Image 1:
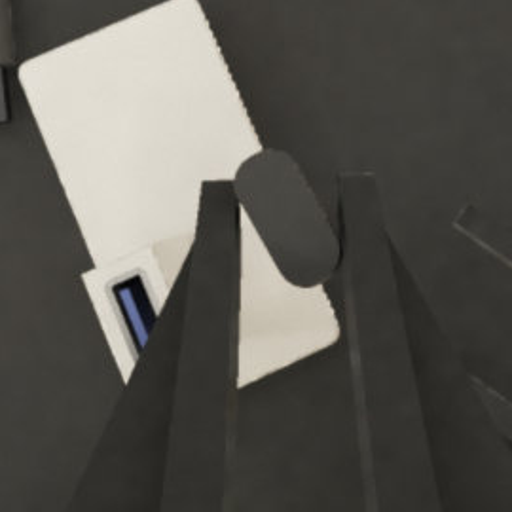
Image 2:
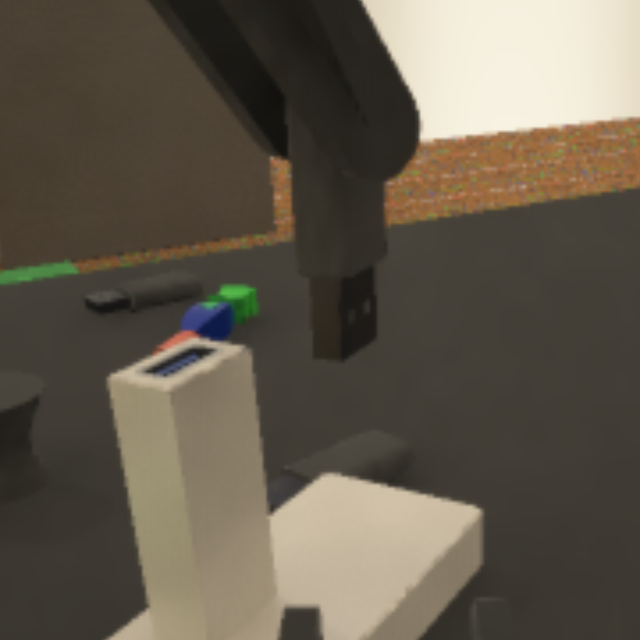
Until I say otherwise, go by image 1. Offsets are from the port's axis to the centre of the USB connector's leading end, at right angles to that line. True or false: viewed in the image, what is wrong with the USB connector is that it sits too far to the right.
True
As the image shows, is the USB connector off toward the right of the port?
Yes
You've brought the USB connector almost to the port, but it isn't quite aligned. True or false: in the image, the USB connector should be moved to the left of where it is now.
True
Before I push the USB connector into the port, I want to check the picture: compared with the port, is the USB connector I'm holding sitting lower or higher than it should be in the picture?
higher
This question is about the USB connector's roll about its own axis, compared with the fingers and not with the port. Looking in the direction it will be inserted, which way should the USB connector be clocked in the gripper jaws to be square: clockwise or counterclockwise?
Clockwise
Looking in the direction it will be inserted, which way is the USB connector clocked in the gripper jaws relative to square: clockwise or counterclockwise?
Counterclockwise
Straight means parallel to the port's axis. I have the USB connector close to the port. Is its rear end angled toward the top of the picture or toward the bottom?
Top
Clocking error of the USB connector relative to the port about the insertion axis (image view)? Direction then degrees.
CCW 6.4 deg
